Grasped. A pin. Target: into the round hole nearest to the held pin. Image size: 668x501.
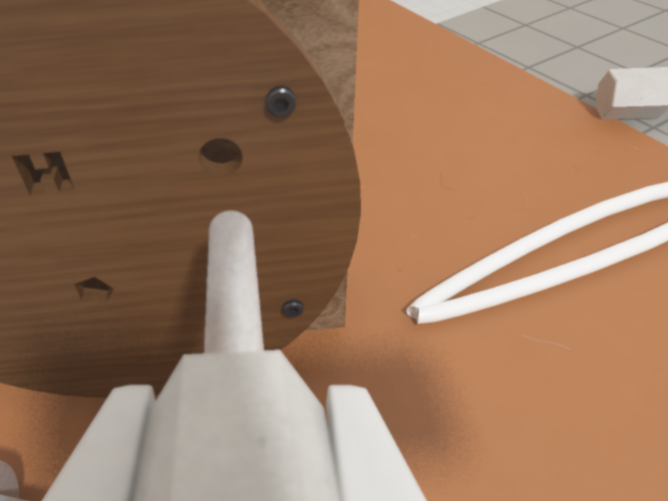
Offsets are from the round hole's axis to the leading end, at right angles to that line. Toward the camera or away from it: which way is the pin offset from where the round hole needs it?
Away
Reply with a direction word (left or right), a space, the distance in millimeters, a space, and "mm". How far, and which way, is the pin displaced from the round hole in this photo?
right 1.5 mm
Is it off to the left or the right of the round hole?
right
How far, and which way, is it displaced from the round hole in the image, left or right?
1.5 mm right
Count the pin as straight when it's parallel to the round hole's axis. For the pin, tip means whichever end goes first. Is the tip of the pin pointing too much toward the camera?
No
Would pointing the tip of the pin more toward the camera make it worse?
No
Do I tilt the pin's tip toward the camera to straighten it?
Yes.
